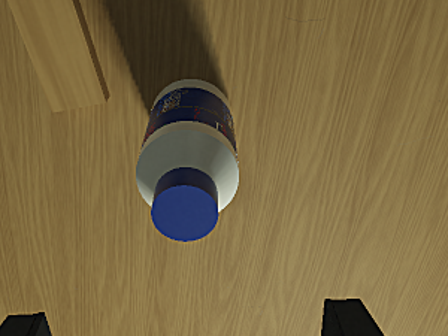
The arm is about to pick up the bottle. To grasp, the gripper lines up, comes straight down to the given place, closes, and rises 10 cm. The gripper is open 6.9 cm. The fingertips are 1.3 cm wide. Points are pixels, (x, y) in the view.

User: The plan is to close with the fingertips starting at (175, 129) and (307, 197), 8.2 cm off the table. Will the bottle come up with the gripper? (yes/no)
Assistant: no
